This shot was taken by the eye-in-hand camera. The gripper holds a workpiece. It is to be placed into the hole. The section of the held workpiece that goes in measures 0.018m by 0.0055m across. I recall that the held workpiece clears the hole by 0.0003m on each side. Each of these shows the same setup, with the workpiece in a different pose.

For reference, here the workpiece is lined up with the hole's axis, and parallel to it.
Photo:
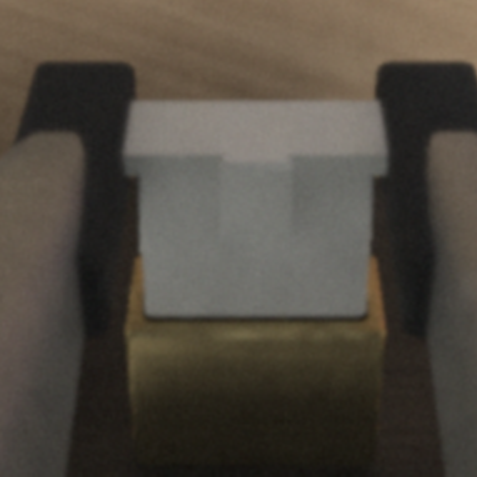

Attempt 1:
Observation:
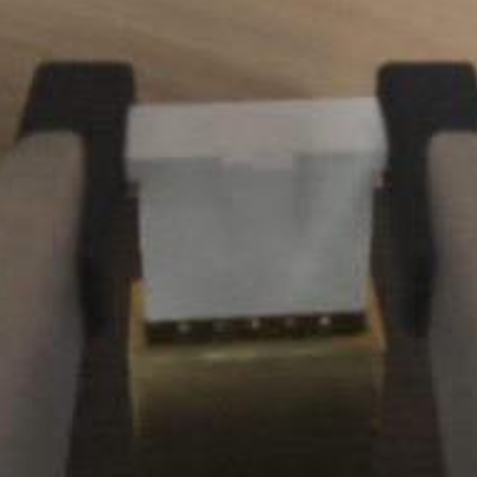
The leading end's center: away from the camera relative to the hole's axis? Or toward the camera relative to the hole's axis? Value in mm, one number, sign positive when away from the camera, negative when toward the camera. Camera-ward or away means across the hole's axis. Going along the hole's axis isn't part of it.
0.1
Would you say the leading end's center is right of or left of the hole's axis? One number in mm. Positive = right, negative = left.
-0.1
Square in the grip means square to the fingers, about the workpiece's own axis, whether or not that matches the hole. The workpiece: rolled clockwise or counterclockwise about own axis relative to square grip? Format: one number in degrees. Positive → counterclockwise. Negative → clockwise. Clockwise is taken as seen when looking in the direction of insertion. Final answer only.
4
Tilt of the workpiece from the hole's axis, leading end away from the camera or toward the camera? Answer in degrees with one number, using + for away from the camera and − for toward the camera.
0

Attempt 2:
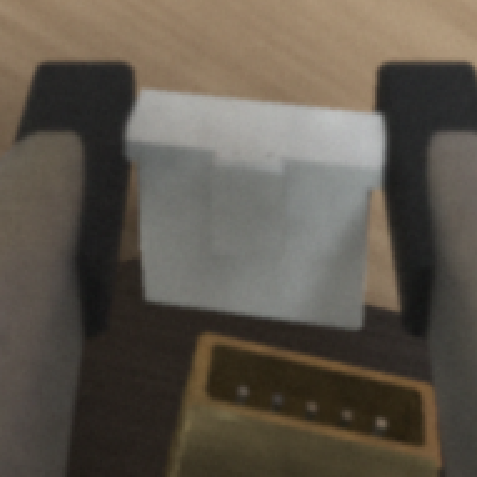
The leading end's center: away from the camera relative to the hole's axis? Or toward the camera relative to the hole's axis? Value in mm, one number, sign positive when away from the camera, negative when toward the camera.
1.2
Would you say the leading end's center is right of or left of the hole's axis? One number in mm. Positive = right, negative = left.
-7.2
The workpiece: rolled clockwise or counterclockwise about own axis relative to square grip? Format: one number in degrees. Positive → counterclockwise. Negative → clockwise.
-9
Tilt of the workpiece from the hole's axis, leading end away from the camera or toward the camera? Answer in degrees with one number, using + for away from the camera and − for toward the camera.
9

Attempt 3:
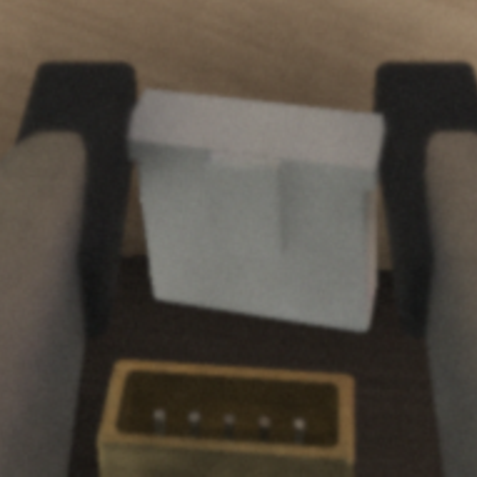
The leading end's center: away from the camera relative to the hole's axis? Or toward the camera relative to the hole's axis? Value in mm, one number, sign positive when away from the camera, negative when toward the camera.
3.9
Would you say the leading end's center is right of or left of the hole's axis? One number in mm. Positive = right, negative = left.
3.1
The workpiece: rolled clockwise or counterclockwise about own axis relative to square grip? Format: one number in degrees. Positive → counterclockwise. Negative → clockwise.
-13
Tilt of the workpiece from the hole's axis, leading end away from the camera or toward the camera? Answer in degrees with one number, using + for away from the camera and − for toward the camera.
0

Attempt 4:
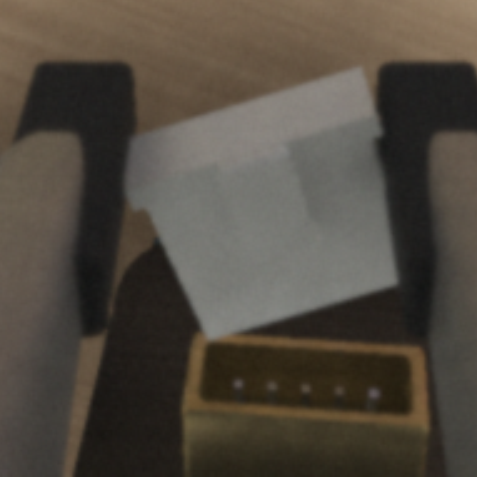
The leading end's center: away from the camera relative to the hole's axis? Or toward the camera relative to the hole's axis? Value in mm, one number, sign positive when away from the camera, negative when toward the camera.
0.1
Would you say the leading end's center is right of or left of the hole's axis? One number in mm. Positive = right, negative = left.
0.0
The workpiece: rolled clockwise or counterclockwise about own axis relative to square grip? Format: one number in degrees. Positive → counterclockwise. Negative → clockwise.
5
